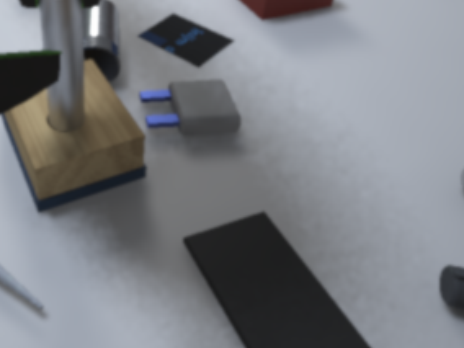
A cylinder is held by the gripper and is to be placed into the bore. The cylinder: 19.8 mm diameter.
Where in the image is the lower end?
(66, 118)
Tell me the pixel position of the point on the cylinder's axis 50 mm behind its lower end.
(62, 42)
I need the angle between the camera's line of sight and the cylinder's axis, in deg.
46°
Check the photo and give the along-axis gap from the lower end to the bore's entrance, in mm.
0.1 mm
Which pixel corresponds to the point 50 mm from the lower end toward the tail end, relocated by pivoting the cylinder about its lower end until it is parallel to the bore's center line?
(62, 42)
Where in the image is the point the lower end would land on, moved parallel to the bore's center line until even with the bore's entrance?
(66, 118)
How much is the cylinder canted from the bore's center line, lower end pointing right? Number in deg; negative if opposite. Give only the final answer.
0
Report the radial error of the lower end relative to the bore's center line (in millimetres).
0.9 mm
